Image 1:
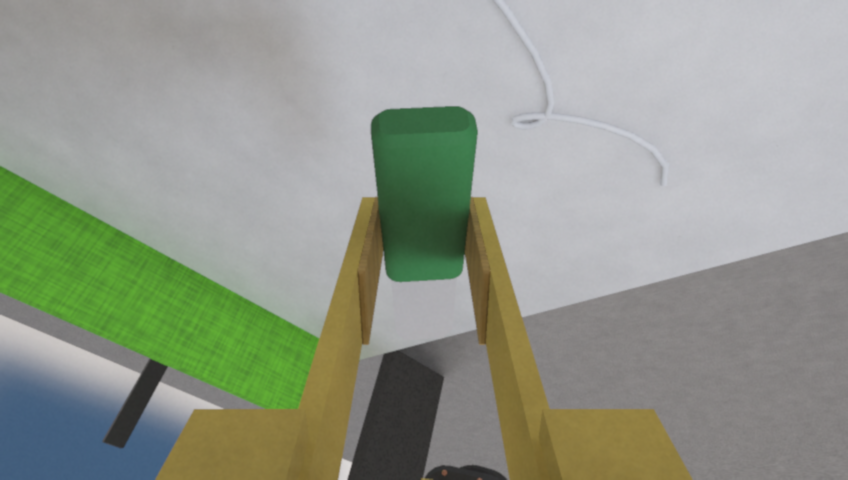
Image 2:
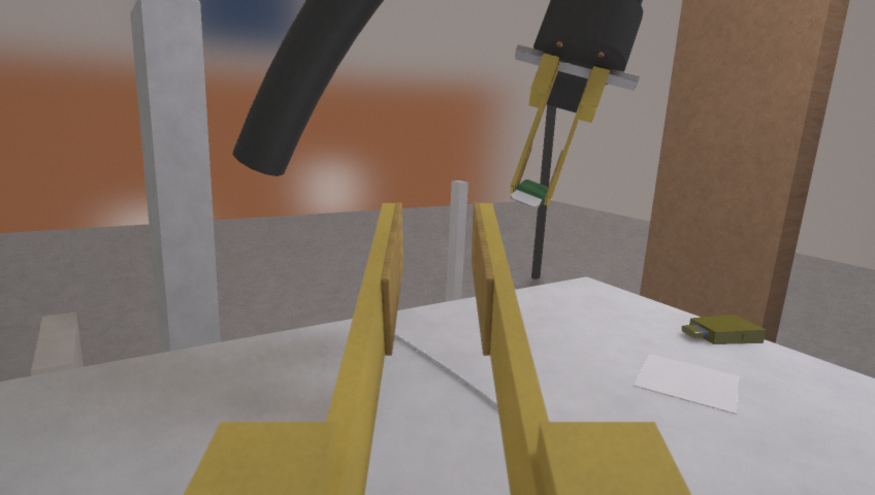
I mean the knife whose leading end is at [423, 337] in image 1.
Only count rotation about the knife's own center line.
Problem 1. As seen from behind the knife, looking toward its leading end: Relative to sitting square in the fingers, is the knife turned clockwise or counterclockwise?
counterclockwise
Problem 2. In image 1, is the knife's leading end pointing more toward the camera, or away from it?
away
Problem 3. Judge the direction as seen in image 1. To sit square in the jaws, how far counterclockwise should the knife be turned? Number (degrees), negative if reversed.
-4
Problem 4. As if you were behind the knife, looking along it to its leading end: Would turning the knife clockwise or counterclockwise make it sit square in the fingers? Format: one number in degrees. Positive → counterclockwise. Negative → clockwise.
-4
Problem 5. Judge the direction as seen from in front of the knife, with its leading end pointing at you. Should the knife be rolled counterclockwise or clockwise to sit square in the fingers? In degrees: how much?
4° counterclockwise
